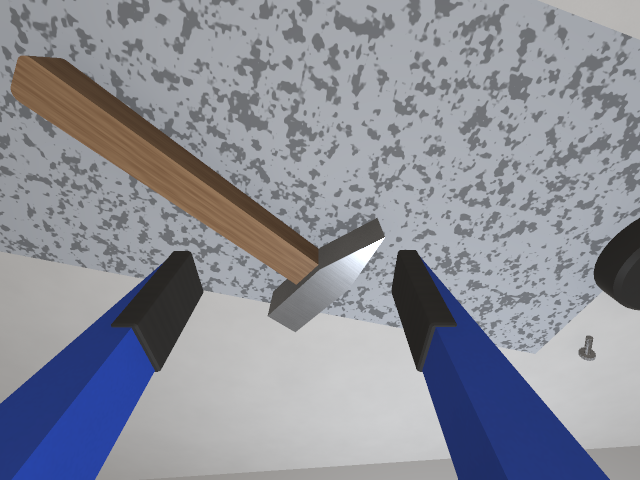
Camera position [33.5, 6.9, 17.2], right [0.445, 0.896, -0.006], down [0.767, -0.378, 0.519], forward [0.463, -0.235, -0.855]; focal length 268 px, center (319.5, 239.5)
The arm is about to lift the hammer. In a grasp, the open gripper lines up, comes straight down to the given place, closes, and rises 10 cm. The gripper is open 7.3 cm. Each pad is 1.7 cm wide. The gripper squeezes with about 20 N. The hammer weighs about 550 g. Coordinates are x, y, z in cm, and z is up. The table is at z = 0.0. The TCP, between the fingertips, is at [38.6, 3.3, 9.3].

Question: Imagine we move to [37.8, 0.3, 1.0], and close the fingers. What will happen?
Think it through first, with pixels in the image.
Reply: Open fingertips: [203, 199] and [315, 199]
Their height above the table: 1.0 cm
Way in: a finger hits the hammer at [192, 192].
Answer: A finger hits the hammer on the way in.

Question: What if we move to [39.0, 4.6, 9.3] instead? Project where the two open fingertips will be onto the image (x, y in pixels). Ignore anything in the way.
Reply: [233, 266] and [431, 266]

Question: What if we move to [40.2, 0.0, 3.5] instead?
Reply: [209, 250] and [328, 249]

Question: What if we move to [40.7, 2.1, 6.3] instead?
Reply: [228, 273] and [369, 272]

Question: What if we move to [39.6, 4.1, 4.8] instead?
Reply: [257, 227] and [395, 226]

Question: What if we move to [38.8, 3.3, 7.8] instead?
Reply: [215, 253] and [387, 252]

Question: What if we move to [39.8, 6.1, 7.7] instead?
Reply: [285, 245] and [458, 244]

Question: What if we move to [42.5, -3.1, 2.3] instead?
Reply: [202, 281] and [303, 281]
